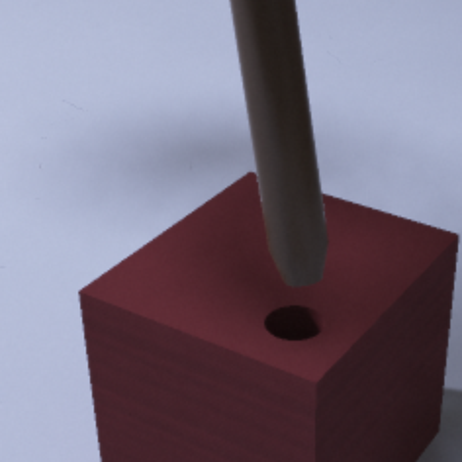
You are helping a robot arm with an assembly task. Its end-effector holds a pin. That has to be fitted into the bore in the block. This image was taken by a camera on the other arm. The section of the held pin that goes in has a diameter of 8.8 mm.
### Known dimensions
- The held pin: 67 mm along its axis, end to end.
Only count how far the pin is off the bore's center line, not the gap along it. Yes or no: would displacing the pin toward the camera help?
No
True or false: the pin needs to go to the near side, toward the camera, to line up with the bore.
False
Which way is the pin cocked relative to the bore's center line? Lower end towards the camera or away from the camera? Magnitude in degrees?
towards, 15.3°
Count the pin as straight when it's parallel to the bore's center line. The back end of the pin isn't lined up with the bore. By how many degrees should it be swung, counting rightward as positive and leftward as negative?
+8.4°
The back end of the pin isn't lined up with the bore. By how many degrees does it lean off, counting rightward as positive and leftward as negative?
-8.4°
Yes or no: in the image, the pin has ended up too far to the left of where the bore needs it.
No
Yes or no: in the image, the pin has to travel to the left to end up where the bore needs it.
Yes
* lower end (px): (303, 280)
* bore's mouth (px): (294, 322)
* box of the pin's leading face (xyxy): [284, 273, 322, 286]
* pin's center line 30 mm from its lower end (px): (273, 74)
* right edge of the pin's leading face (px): (322, 277)
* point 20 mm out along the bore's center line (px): (295, 209)
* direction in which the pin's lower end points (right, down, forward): [0.13, 0.94, 0.32]
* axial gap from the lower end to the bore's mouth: 10 mm
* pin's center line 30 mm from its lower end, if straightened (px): (305, 87)
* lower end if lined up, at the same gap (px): (294, 267)
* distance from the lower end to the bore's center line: 4 mm
